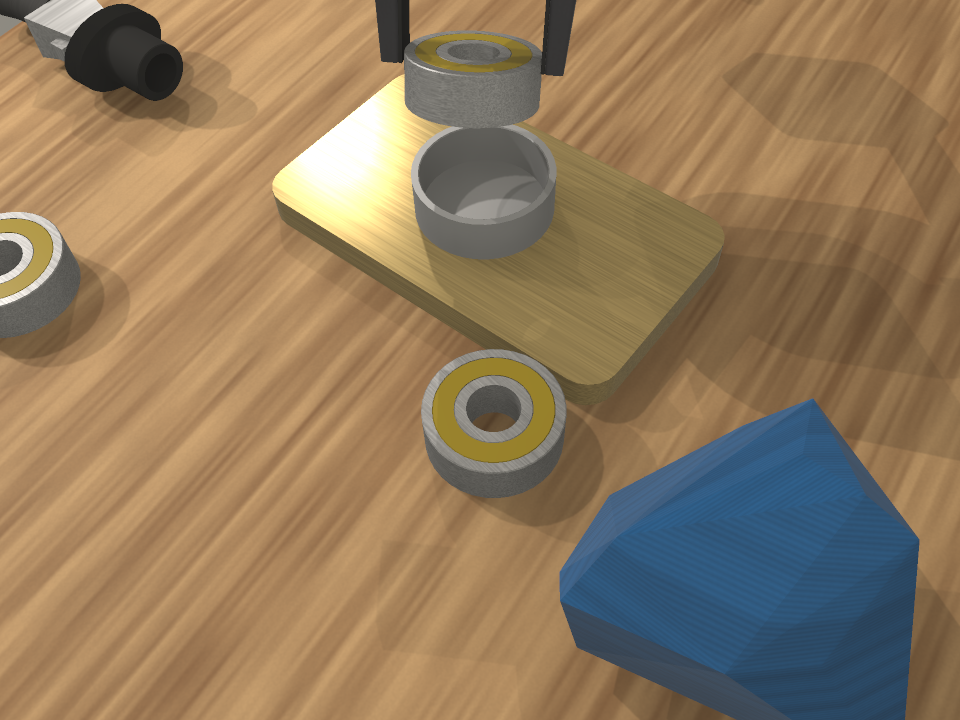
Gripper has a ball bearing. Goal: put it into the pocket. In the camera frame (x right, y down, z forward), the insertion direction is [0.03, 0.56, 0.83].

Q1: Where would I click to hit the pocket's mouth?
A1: [483, 170]

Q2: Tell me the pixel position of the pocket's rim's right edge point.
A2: [548, 168]

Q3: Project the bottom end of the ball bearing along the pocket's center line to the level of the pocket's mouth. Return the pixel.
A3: [474, 155]

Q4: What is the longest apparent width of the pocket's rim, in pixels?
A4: 129

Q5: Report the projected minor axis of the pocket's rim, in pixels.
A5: 92

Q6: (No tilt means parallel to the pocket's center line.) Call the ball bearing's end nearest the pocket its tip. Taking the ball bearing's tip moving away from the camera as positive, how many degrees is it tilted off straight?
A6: -19°

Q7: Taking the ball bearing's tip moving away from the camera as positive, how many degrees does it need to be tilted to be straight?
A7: 19°

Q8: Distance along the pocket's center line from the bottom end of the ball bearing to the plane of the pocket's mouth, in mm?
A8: 20.7 mm

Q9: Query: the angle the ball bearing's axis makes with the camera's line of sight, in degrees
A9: 69

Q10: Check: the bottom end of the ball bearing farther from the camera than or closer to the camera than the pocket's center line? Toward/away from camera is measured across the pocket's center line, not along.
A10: farther

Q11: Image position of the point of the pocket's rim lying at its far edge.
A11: [481, 126]

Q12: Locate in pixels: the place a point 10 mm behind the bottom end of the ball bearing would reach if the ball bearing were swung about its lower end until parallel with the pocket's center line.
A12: [471, 73]

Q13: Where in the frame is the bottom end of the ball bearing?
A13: [472, 101]

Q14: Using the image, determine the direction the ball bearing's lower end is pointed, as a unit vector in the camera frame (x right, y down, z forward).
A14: [-0.03, 0.81, 0.59]

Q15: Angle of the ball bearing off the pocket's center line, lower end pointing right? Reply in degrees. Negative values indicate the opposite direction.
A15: -4

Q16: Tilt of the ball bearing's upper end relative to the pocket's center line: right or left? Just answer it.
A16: right
